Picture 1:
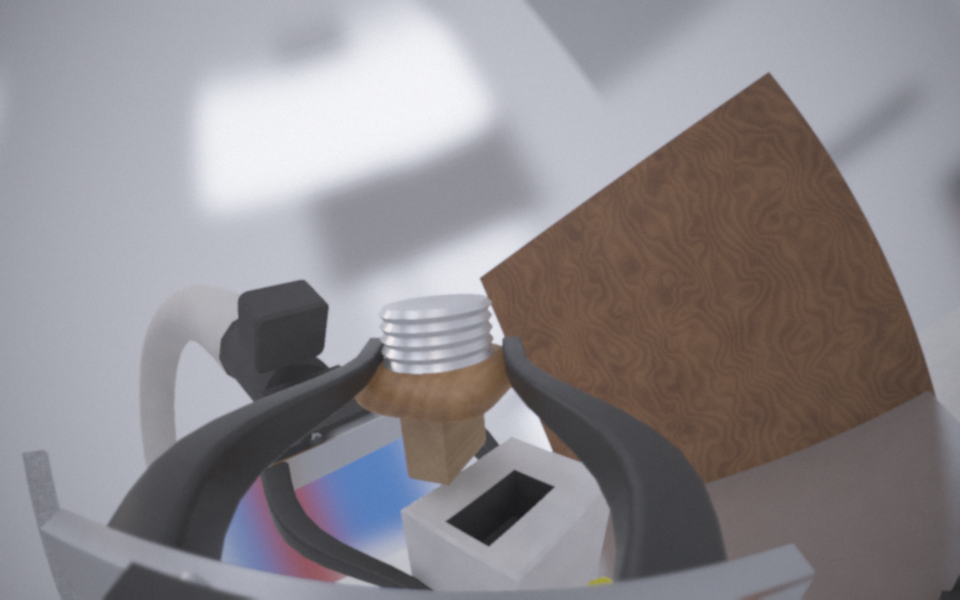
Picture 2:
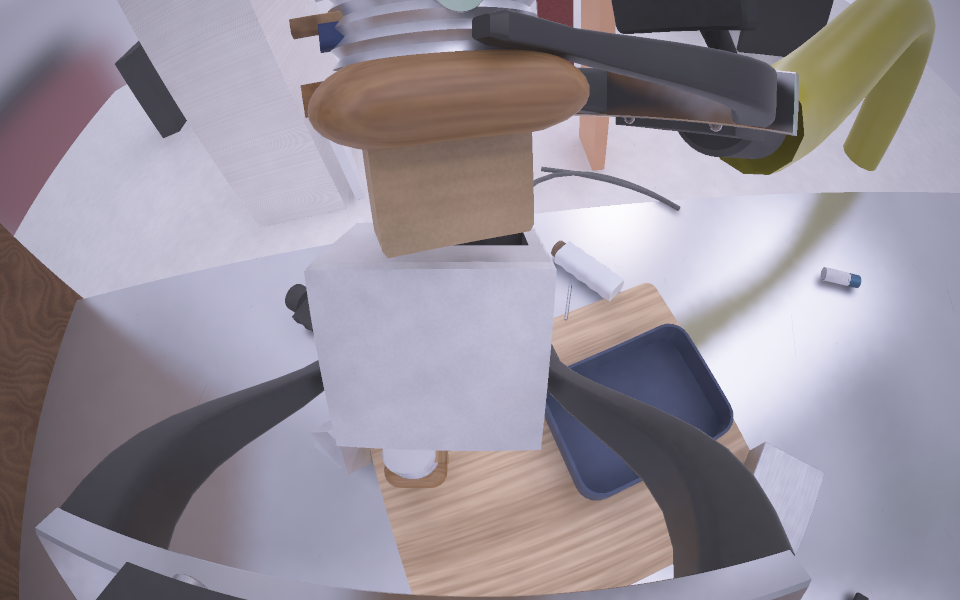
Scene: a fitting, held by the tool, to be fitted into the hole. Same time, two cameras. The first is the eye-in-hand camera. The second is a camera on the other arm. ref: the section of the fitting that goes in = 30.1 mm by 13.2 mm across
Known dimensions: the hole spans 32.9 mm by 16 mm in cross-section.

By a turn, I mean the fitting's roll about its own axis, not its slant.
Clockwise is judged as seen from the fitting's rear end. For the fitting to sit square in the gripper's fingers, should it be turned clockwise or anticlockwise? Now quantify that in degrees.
21° anticlockwise
